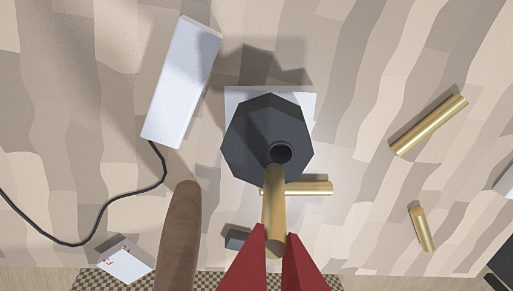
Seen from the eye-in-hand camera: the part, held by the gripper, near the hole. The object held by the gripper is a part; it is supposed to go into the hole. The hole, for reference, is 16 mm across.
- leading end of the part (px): (274, 171)
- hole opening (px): (280, 154)
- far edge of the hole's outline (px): (280, 163)
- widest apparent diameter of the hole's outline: 23 px
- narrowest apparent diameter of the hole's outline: 20 px
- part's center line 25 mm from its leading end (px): (274, 193)
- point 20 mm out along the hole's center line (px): (281, 169)
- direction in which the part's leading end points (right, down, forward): [0.07, -0.47, 0.88]
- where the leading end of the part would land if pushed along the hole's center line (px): (274, 168)
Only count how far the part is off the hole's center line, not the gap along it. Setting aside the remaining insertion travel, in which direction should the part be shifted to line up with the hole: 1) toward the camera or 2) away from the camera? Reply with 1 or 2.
1
